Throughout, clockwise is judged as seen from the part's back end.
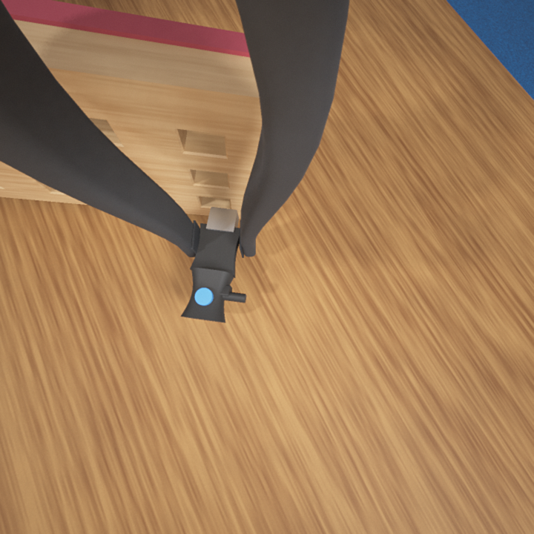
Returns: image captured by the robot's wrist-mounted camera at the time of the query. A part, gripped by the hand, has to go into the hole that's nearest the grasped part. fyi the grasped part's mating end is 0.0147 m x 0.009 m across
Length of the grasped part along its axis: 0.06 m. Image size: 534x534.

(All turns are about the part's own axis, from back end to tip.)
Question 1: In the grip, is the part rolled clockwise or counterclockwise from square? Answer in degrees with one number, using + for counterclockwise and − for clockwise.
0
